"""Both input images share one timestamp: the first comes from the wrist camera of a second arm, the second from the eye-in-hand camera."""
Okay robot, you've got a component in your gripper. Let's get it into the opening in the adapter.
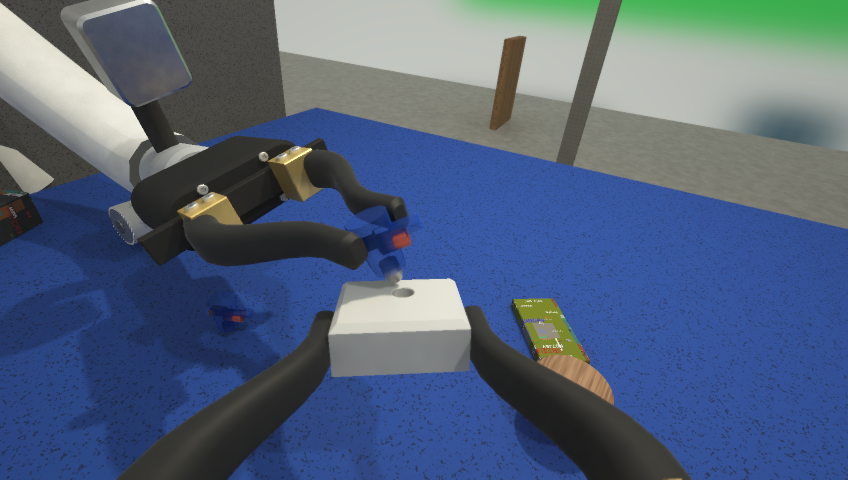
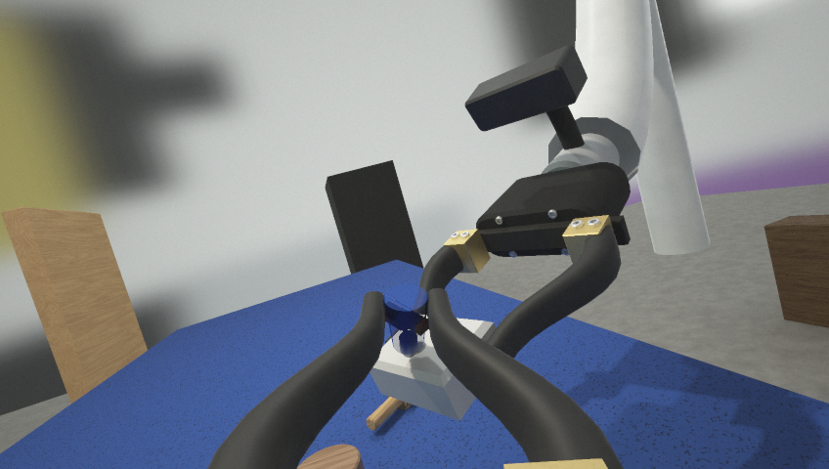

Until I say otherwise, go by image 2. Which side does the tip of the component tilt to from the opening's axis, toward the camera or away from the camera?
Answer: away

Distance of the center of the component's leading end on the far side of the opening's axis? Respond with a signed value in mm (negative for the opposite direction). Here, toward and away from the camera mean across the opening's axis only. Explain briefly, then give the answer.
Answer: Image 2: tip at [409, 353], opening at [416, 347]
Image 1: tip at [396, 279], opening at [402, 292]
Let g be the gap along the axis, d the offset away from image 2's camera, and s the offset to the right in image 2
s ≈ -3.6 mm
In image 2 it looks -0.5 mm out along the axis: 0.85 g + 0.52 d + 0.01 s = -0.5
In image 1 it looks -2.3 mm across the axis (right is positive): 0.84 d - 0.54 s = -2.3
Solving: g = 2.5 mm, d = -5.1 mm
So: -5.1

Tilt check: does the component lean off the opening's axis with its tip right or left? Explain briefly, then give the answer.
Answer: Tip at [409, 353]
20 mm back along its center line: [406, 312]
If it were straight, that would be at [388, 311]
The difference has a component of 15.9 px right
At about 2.72 px/mm, that's 15.9 / 2.72 = 5.8 mm
Its back end leans asin(5.8 / 20) = 17° that way, so its tip points left
So: left

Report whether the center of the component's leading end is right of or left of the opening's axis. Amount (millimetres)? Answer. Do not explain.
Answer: left, 3.6 mm
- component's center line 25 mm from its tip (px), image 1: [367, 222]
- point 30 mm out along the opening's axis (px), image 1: [401, 212]
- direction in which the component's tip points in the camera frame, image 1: [0.37, 0.83, 0.41]
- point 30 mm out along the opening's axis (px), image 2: [386, 285]
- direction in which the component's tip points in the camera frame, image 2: [0.04, 0.88, 0.47]
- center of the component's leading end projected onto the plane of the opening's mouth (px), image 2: [411, 358]
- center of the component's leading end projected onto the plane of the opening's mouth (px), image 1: [396, 285]

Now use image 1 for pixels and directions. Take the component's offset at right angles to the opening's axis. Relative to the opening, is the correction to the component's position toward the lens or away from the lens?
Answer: Toward the lens

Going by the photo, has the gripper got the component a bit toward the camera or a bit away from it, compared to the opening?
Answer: A bit away from the camera, 5.7 mm.
